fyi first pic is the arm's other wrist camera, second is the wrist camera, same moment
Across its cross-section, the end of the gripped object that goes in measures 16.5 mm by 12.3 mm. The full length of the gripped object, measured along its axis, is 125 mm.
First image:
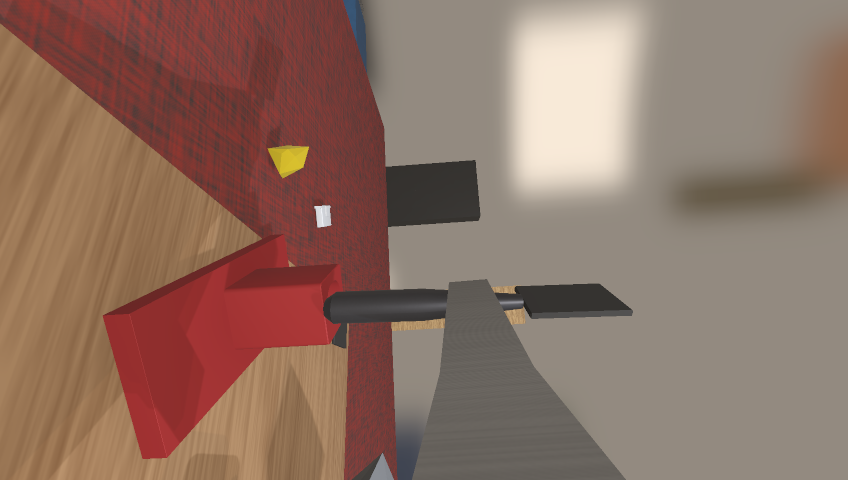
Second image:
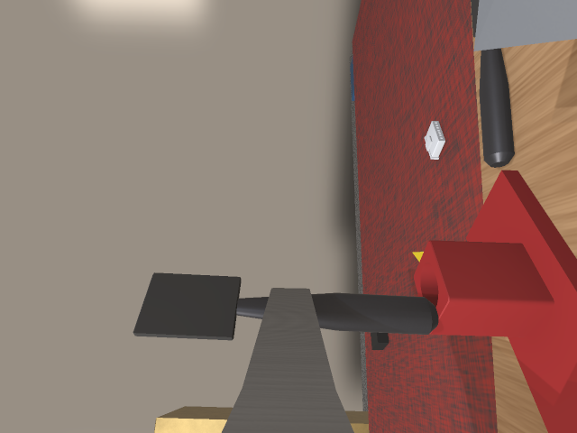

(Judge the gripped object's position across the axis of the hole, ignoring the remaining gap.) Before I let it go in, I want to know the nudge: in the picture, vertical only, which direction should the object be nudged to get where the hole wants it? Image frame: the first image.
Up
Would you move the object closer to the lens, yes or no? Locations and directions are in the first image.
No
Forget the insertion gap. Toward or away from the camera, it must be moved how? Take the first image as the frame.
Away from the camera
